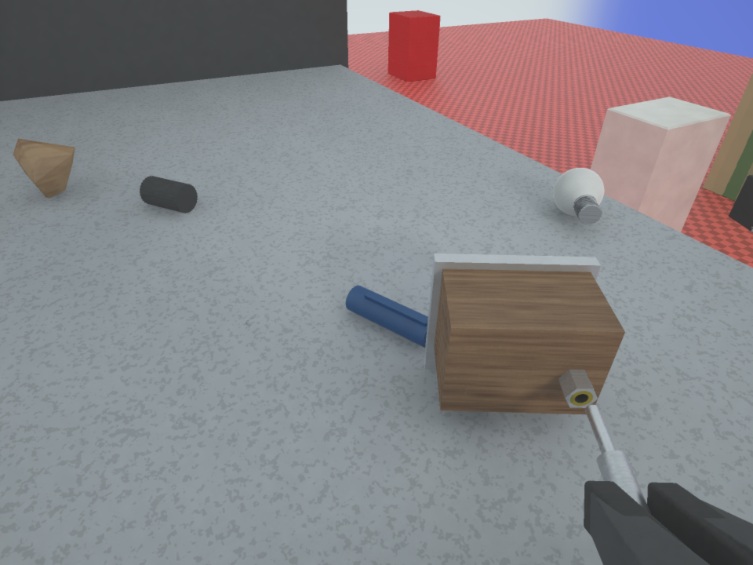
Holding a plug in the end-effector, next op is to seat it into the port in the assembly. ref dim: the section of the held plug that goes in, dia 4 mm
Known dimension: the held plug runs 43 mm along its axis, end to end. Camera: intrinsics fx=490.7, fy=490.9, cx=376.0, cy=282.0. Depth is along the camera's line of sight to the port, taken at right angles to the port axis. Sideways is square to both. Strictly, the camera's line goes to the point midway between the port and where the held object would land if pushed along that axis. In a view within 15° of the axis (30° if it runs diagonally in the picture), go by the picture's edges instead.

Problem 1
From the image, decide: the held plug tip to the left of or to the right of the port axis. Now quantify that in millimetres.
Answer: Right, 1.6 mm
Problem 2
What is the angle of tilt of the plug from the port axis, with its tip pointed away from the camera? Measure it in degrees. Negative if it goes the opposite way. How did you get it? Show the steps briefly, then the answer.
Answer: Tip at (590, 407)
20 mm back along its center line: (613, 465)
If it were straight, that would be at (614, 464)
The difference has a component of 0.9 px further from the camera
At about 2.06 px/mm, that's 0.9 / 2.06 = 0.4 mm
Its back end leans asin(0.4 / 20) = 1° that way, so its tip points nearer to the camera
Answer: -1
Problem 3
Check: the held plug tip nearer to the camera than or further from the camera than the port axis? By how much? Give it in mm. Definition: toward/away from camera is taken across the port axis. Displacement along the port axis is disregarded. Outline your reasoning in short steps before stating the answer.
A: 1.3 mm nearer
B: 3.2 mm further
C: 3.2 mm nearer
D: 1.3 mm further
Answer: Tip at (590, 407), port at (581, 398)
Gap along the axis ≈ 6.7 mm
Pushed straight in, it lands at (584, 390)
Its miss has a component of 6.5 px nearer to the camera
Scale that way ≈ 2.01 px/mm
Offset = 6.5 / 2.01 = 3.2 mm
Answer: C
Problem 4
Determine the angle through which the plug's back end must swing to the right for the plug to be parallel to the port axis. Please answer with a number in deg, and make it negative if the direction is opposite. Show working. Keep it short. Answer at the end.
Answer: Tip at (590, 407)
20 mm back along its center line: (613, 465)
If it were straight, that would be at (614, 464)
The difference has a component of 0.9 px to the left
At about 3.77 px/mm, that's 0.9 / 3.77 = 0.2 mm
Its back end leans asin(0.2 / 20) = 1° that way, so its tip points to the right
Answer: 1
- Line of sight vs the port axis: 52°
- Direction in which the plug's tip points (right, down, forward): [0.03, -0.61, 0.79]
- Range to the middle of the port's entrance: 17.9 cm
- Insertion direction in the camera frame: [0.03, -0.59, 0.81]
